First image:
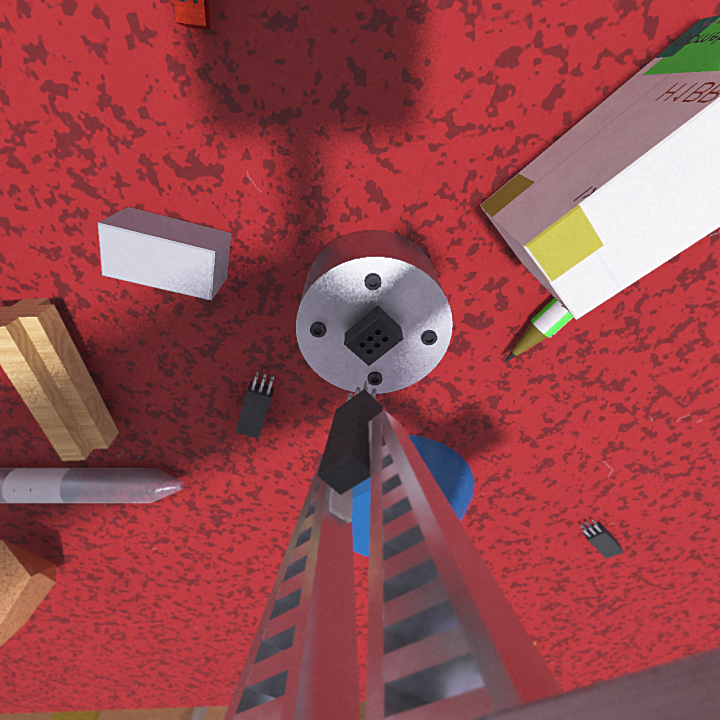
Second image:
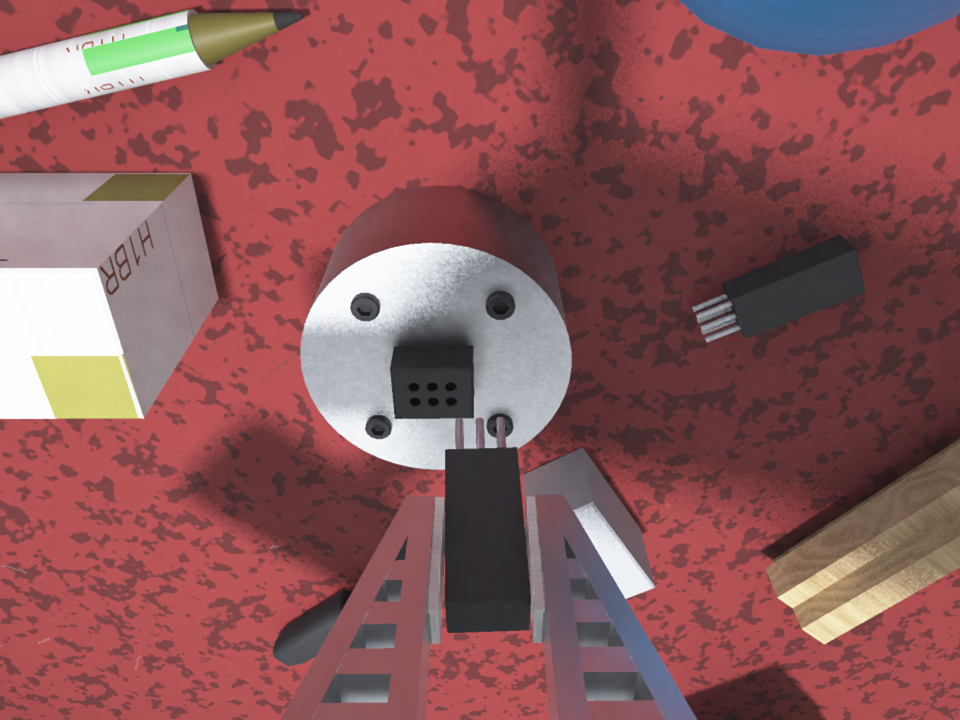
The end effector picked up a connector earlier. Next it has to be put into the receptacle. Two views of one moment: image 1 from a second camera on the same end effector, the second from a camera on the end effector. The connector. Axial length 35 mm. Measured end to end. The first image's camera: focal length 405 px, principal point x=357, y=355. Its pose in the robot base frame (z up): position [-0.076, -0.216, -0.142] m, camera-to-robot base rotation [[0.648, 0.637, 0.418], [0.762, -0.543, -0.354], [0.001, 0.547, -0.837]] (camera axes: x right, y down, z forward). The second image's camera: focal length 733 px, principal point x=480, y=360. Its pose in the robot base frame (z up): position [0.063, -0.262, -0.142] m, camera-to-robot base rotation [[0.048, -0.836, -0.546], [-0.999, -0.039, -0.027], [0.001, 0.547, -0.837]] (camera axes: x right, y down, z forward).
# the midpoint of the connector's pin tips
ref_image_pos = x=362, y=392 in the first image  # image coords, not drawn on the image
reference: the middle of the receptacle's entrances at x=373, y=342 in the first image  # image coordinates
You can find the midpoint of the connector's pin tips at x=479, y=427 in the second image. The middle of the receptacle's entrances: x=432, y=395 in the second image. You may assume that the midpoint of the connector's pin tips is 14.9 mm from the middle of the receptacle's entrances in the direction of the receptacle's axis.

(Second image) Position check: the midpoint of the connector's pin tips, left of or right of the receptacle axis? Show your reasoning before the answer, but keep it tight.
Tip at x=479, y=427, receptacle at x=432, y=395
Gap along the axis ≈ 14.9 mm
Pushed straight in, it lands at x=479, y=378
Its miss has a component of 46.1 px right
Scale that way ≈ 5.26 px/mm
Offset = 46.1 / 5.26 = 8.8 mm
Answer: Right
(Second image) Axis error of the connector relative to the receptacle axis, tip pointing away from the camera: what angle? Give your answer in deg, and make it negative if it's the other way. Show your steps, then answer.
If it were straight, the connector would be seen about 38° from end-on
It's seen about 47° from end-on
Its tail end leans 47 - 38 = 9° away from the camera, so its tip points toward the camera
Answer: -9
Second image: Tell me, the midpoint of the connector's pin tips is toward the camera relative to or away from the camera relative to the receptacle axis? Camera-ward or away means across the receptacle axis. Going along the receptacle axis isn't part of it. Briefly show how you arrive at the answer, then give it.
The second image: tip at x=479, y=427, receptacle at x=432, y=395
The first image: tip at x=362, y=392, receptacle at x=373, y=342
Let g be the gap along the axis, d the offset away from the second image's camera, and s the offset to the right in the second image
s ≈ 8.8 mm
In the second image it looks 4.8 mm out along the axis: 0.59 g + 0.81 d - 0.04 s = 4.8
In the first image it looks 15.2 mm out along the axis: 0.52 g - 0.7 d + 0.49 s = 15.2
Solving: g = 14.9 mm, d = -4.5 mm
Answer: Toward
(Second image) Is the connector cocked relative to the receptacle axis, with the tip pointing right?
No
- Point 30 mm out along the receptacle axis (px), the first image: x=377, y=401
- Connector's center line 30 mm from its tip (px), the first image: x=348, y=459
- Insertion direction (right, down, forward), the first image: [0.00, -0.55, 0.84]
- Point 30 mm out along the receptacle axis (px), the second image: x=422, y=506
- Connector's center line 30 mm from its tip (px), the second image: x=486, y=582
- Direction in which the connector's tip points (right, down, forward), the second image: [-0.03, -0.66, 0.75]
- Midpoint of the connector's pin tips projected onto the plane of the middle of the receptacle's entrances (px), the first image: x=361, y=365
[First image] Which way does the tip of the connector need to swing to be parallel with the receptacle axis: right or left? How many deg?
Left, 7°
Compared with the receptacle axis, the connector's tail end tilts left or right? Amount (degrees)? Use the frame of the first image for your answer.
Left, 7°
